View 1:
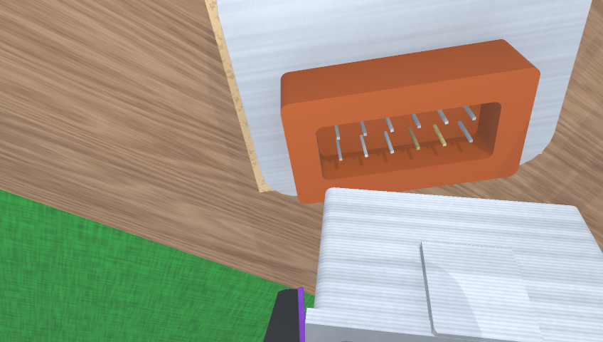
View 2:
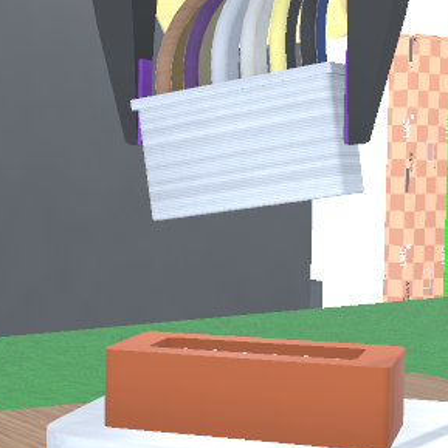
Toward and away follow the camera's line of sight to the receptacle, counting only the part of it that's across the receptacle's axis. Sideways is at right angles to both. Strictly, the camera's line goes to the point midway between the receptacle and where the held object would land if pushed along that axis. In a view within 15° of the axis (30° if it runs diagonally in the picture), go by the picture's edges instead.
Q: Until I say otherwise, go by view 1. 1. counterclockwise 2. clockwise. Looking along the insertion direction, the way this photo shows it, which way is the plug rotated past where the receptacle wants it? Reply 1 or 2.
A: 2
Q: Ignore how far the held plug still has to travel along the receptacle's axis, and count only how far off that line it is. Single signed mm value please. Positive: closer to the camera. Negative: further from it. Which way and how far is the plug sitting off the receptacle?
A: 2.5
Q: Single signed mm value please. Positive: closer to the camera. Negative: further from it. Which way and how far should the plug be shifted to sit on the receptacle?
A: -2.5
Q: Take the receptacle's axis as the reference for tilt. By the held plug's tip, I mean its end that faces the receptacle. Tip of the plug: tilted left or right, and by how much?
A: Right by 8°
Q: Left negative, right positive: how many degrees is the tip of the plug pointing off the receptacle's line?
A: 8°
